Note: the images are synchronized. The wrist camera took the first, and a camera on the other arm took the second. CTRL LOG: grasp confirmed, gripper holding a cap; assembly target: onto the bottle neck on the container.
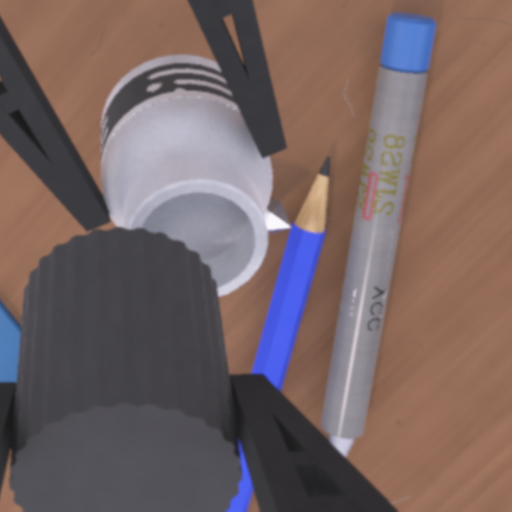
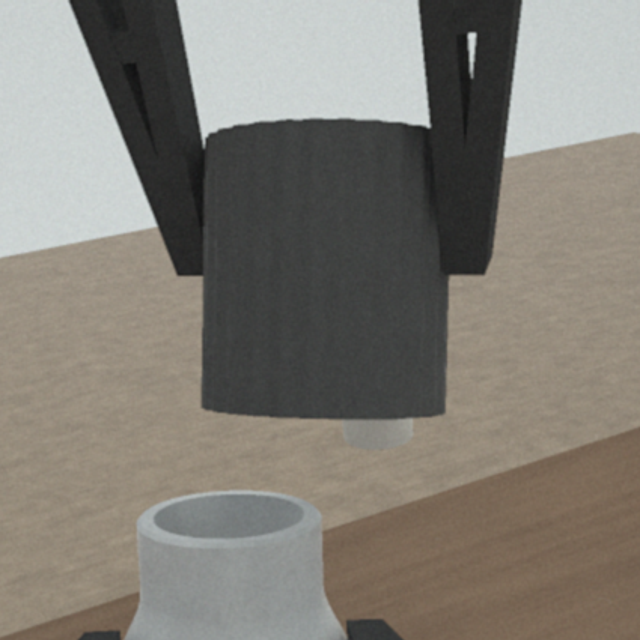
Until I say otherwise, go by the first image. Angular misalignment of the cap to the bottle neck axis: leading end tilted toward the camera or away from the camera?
Toward
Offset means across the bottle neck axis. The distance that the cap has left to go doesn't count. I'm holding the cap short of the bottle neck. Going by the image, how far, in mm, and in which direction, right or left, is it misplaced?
11.8 mm, left
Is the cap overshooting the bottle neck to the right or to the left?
left
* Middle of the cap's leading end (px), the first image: (120, 301)
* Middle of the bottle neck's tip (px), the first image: (196, 243)
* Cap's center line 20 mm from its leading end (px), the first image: (124, 412)
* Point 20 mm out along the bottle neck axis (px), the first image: (209, 323)
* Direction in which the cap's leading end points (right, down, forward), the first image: [-0.04, -0.59, 0.81]
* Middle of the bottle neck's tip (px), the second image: (228, 514)
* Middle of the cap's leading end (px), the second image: (322, 409)
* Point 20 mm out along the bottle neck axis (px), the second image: (221, 349)
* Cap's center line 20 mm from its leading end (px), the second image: (325, 232)
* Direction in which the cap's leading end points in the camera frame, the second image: [-0.02, 1.00, 0.05]
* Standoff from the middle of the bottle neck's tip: 13.2 mm
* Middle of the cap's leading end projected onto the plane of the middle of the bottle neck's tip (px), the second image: (325, 521)
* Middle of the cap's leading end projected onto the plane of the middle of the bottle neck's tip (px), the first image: (119, 250)
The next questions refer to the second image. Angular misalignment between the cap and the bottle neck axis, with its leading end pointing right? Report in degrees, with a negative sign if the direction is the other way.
-3.0
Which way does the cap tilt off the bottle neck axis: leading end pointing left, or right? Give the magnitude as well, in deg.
Left, 3.0 deg
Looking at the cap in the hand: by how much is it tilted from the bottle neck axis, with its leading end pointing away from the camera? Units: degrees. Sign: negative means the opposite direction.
-7.4
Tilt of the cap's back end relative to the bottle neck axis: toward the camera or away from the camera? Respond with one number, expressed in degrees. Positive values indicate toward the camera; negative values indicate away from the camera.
-7.4
